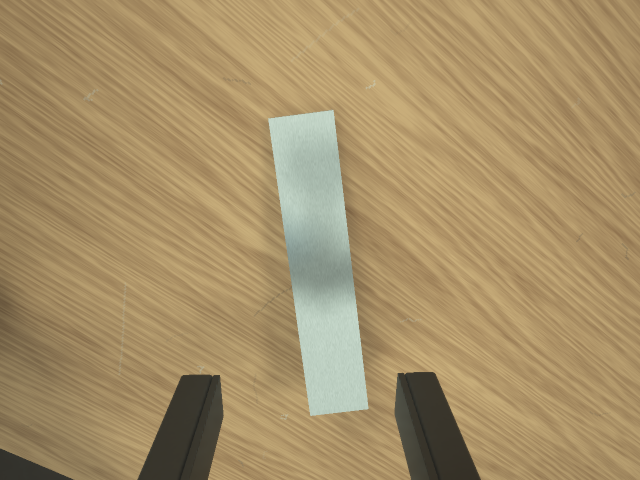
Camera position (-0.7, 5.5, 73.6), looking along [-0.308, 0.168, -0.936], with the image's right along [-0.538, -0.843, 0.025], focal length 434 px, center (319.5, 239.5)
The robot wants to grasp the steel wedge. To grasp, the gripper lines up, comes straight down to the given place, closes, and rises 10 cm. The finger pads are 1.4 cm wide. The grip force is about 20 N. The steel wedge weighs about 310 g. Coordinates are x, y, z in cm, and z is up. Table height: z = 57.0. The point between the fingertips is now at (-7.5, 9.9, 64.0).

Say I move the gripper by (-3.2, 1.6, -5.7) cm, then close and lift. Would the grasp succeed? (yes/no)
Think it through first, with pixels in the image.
Open fingertips: (261, 370) and (373, 369)
Their height above the table: 1.3 cm
Way in: clear.
The fingers overlap it by 1.2 cm from their tips.
Width at the pads: 2.4 cm
Once gripped, the pads press on it head-on.
Weight: about 310 g
Center of mass: (325, 300), 3.1 cm horizontally from the middle of where it's gripped
The pads can hold that.
Answer: yes

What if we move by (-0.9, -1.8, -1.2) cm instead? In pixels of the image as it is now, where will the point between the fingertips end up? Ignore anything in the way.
(378, 360)

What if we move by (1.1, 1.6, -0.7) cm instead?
(242, 376)

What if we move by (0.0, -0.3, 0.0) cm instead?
(319, 388)

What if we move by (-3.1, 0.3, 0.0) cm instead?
(358, 468)
